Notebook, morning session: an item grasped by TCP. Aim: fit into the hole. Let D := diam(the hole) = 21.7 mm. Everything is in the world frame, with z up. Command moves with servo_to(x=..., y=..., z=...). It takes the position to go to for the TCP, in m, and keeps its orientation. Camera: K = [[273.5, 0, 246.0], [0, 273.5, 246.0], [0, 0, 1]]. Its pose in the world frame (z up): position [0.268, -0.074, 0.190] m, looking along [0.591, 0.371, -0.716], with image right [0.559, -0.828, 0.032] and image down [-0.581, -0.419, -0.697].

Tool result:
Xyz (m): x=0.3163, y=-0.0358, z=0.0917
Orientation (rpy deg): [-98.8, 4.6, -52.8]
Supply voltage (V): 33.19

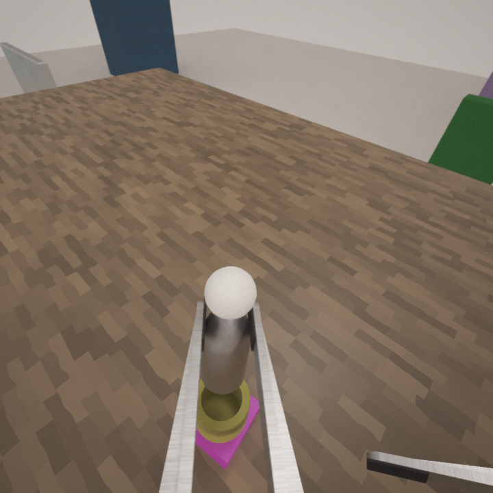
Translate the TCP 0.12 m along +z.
servo_to(x=0.3163, y=-0.0358, z=0.2117)
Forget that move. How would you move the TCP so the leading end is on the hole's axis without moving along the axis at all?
servo_to(x=0.3137, y=-0.0377, z=0.0919)
